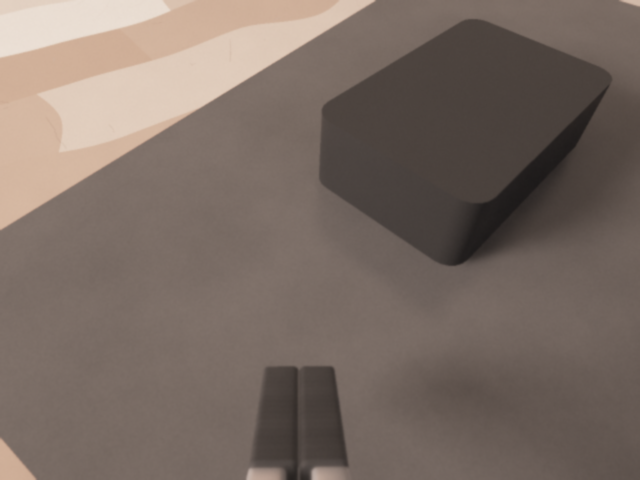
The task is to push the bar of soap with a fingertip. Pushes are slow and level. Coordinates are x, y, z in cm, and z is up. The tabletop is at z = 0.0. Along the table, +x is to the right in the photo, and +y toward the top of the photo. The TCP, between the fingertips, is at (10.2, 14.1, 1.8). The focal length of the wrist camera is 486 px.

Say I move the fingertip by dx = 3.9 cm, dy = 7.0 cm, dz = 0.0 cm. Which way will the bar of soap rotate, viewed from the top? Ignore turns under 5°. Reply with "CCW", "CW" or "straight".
straight

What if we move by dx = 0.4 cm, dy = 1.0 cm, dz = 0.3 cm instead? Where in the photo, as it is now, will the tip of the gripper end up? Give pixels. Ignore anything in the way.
(318, 330)
